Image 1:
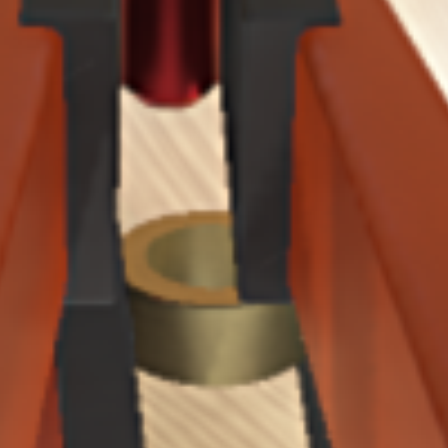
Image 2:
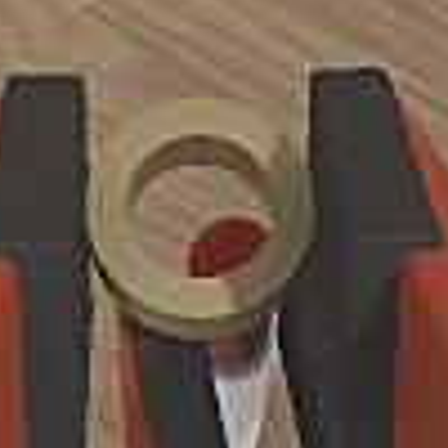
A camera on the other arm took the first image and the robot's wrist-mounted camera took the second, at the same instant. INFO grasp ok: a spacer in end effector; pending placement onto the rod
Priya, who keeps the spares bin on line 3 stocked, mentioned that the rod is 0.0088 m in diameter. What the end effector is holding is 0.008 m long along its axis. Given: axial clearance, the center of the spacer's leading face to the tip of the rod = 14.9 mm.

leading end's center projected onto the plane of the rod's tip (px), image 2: (197, 277)

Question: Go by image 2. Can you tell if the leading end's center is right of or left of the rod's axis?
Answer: left
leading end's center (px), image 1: (212, 255)

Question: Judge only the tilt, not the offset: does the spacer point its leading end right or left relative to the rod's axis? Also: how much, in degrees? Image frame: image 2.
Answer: 0°

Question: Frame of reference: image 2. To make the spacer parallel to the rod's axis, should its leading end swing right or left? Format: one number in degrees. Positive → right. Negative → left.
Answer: 0
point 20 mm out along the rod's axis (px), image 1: (168, 300)
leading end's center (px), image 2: (199, 232)
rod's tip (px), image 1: (169, 98)
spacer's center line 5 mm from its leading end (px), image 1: (211, 304)
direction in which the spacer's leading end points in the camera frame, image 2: [0.00, 0.33, 0.95]
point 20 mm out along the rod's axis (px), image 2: (243, 193)
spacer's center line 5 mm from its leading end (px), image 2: (200, 215)
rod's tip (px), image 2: (236, 257)

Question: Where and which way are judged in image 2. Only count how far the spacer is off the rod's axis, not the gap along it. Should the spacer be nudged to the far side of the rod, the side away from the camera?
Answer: Yes

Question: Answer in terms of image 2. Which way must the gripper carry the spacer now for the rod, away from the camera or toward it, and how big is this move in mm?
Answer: Away from the camera, 2.2 mm.

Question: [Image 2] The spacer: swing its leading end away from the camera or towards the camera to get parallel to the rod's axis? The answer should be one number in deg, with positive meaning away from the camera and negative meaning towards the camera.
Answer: 0
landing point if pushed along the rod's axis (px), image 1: (214, 103)

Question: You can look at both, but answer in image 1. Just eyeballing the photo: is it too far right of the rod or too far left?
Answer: It's too far right.

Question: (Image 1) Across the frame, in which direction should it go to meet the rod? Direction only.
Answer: left
